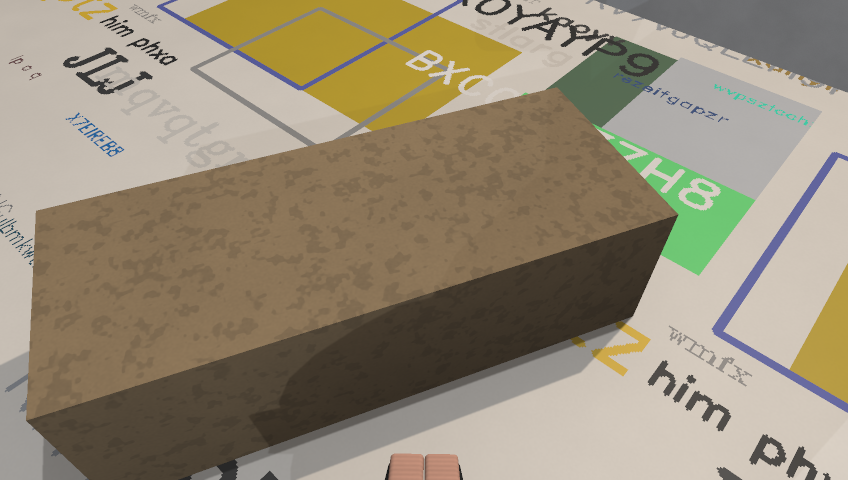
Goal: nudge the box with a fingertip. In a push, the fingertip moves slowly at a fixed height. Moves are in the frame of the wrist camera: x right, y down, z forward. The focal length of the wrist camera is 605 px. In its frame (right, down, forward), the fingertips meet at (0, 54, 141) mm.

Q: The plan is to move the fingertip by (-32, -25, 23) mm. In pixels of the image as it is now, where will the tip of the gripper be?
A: (304, 345)

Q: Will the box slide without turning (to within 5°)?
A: No
